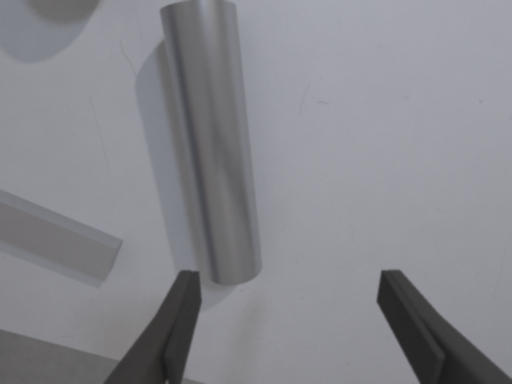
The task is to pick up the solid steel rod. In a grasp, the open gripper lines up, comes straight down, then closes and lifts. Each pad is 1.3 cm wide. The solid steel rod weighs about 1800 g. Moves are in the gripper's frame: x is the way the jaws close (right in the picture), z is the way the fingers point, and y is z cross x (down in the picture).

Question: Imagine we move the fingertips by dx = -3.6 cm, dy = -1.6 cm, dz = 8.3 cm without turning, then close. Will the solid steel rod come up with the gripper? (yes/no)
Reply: no

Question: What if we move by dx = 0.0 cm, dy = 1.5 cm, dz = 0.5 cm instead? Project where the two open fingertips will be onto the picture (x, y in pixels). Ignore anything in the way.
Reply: (206, 308) and (367, 308)

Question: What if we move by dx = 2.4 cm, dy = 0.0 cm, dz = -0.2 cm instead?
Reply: (270, 290) and (452, 289)

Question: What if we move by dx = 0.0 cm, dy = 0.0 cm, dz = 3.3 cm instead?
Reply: (214, 238) and (350, 238)
